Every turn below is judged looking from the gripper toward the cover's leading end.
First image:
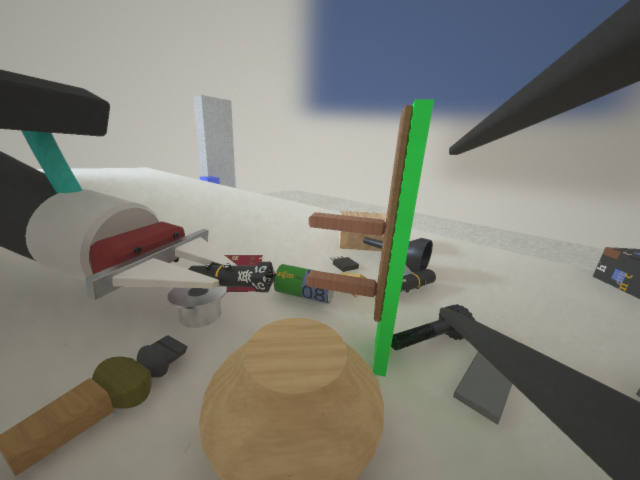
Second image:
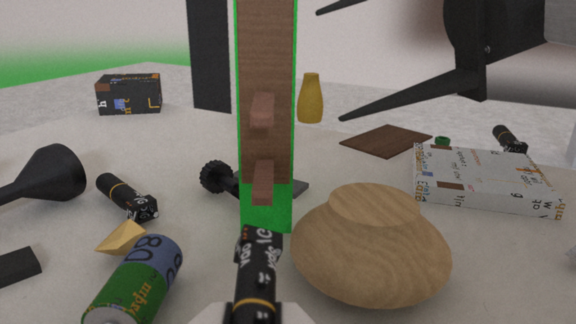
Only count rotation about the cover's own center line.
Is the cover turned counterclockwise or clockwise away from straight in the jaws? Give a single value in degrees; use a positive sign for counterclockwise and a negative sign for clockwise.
-18
